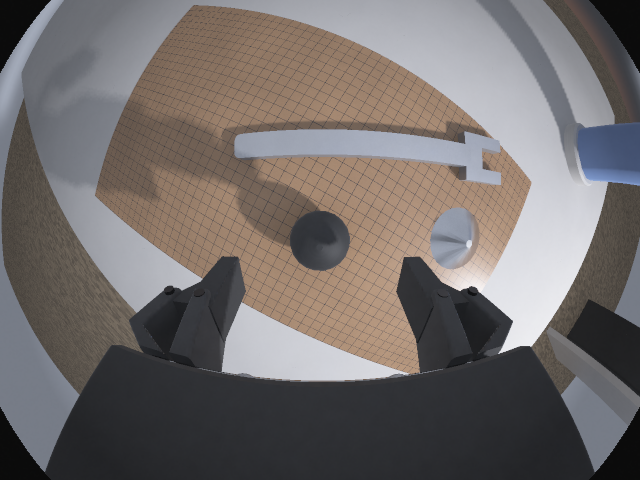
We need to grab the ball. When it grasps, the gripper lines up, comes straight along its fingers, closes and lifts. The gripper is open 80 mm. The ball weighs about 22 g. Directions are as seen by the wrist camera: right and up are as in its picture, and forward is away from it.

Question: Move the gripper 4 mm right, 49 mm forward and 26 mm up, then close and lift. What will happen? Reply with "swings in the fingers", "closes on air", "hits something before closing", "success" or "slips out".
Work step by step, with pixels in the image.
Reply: Open fingertips: (269, 228) and (381, 228)
Their height above the table: 16 mm
Way in: clear.
The fingers overlap it by 27 mm from their tips.
Width at the pads: 40 mm
Once gripped, the pads press on it head-on.
Weight: about 22 g
Center of mass: (319, 240)
The pads can hold that.
Answer: success

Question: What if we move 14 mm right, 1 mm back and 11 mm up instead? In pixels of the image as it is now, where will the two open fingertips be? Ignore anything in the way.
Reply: (268, 253) and (426, 253)

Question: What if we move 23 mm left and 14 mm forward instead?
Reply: (215, 270) and (352, 272)

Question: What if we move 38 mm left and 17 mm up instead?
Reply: (181, 240) and (326, 241)

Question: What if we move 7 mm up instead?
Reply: (241, 260) and (400, 261)

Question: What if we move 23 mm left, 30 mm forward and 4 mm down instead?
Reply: (225, 273) and (347, 275)

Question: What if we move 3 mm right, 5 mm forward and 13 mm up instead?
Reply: (250, 250) and (401, 250)

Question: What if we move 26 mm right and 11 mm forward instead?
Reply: (295, 273) and (434, 270)

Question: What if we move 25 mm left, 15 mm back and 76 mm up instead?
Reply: (194, 128) and (352, 116)
